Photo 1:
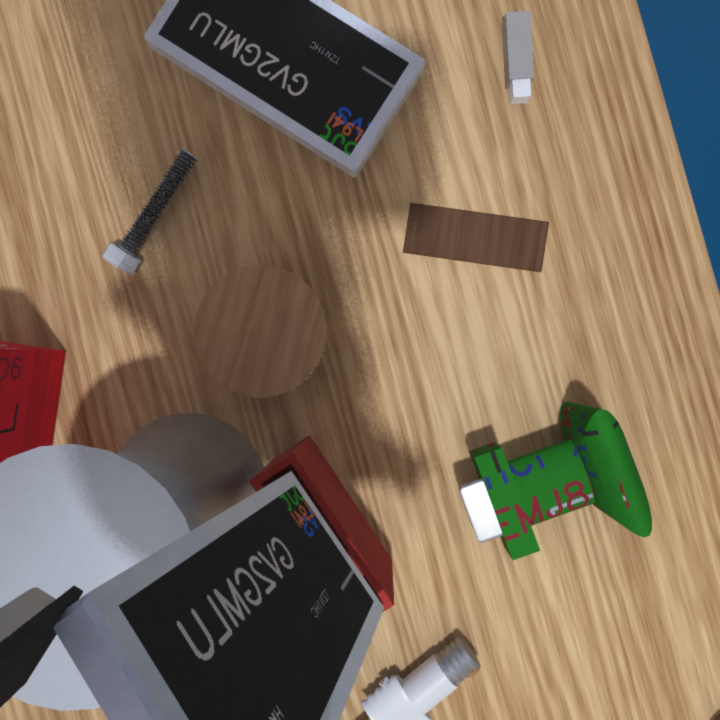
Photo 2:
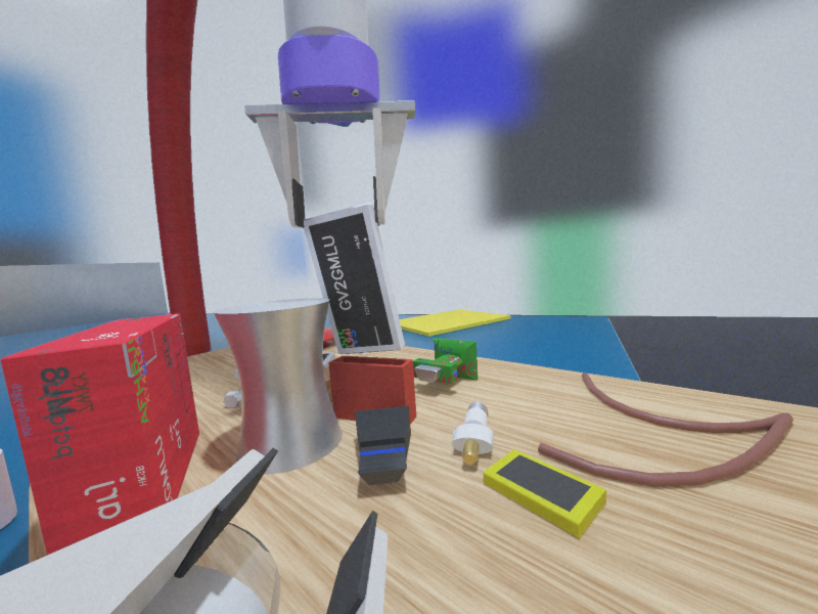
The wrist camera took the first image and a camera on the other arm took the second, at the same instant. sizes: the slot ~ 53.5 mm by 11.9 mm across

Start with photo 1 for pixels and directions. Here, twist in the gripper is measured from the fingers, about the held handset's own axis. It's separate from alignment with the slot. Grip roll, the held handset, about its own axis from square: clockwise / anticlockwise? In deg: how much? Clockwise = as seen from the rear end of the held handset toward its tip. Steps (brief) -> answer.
Across its tip, its midline runs from (283, 480) to (371, 610)
Square in the fingers, that would run from (266, 499) to (391, 591)
So it's rolled about 21° clockwise
Answer: 21° clockwise

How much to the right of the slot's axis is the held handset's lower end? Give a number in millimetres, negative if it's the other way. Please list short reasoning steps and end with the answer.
Tip at (327, 544), slot at (321, 543)
Gap along the axis ≈ 6.5 mm
Pushed straight in, it lands at (329, 538)
Its miss has a component of 6.1 px to the right
Scale that way ≈ 3.09 px/mm
Offset = 6.1 / 3.09 = 2.0 mm
Answer: 2.0

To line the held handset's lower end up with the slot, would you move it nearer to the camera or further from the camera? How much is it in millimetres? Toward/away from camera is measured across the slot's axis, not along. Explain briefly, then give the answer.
Photo 1: tip at (327, 544), slot at (321, 543)
Photo 2: tip at (371, 350), slot at (369, 360)
Let g be the gap along the axis, d the offset away from photo 1's camera, and s the offset to the right in photo 1
s ≈ 2.0 mm
In photo 1 it looks -0.2 mm out along the axis: 0.32 g + 0.95 d - 0.01 s = -0.2
In photo 2 it looks 7.0 mm out along the axis: 0.96 g - 0.28 d + 0.04 s = 7.0
Solving: g = 6.5 mm, d = -2.4 mm
Answer: 2.4 mm further

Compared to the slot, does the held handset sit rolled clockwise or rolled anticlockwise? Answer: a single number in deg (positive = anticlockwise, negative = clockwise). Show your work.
Across its tip, its midline runs from (283, 480) to (371, 610)
Matched to the slot, that would run from (286, 478) to (369, 612)
So it's rolled about 3° anticlockwise
Answer: 3

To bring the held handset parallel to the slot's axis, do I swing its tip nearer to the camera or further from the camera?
Further

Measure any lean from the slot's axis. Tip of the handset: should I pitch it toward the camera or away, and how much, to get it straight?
Away, 3°

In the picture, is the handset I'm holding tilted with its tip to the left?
No

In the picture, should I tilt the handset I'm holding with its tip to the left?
Yes

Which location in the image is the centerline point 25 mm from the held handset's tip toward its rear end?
(302, 574)

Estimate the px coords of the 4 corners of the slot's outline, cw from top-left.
(260, 484), (290, 464), (382, 602), (351, 622)

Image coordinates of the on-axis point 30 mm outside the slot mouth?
(309, 577)

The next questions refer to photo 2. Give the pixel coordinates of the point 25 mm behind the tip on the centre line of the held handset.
(362, 317)

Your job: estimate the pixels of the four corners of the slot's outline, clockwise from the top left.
(333, 361), (343, 356), (407, 360), (400, 365)

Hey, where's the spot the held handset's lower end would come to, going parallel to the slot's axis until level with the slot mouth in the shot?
(372, 359)
